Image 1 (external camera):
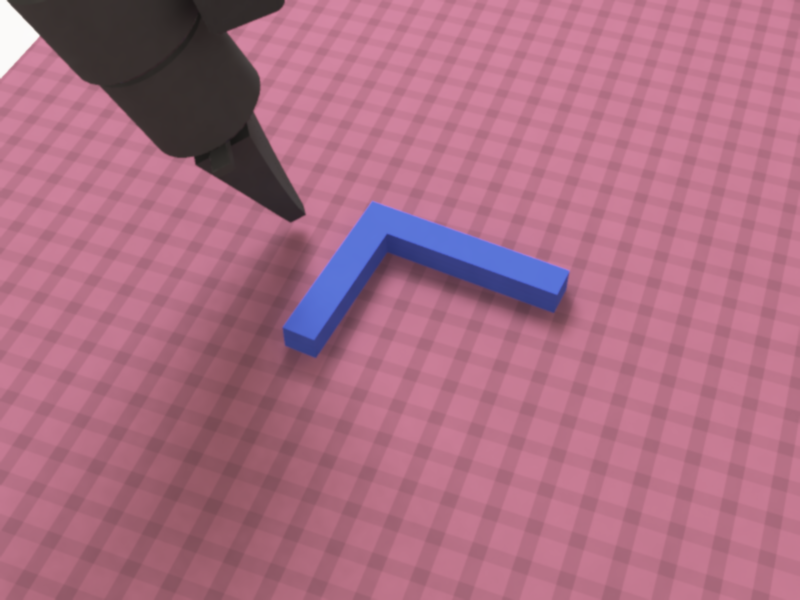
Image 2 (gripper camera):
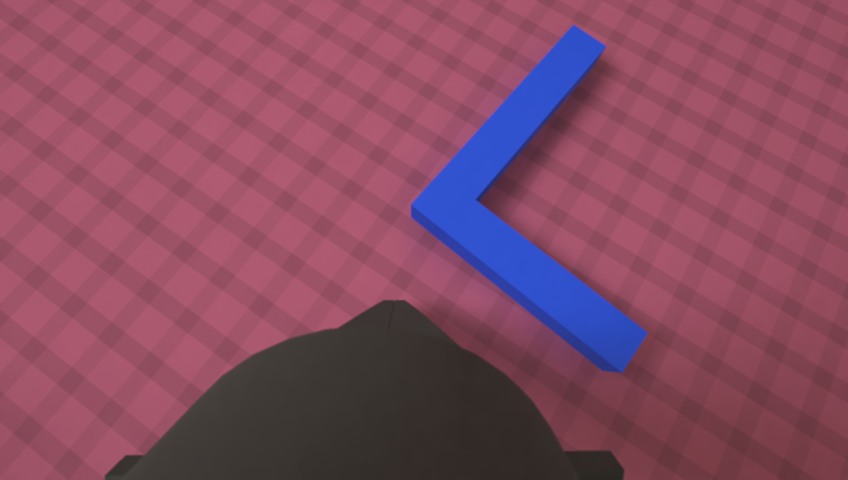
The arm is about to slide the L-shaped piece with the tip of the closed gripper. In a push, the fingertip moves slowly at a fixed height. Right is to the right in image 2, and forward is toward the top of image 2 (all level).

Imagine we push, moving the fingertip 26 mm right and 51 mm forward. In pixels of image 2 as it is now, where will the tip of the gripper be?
(455, 196)

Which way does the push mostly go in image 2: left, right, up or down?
up

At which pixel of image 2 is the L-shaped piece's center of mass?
(521, 189)

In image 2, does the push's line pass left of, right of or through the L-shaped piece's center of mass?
Left of it

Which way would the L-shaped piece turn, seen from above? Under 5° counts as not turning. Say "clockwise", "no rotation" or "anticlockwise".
clockwise
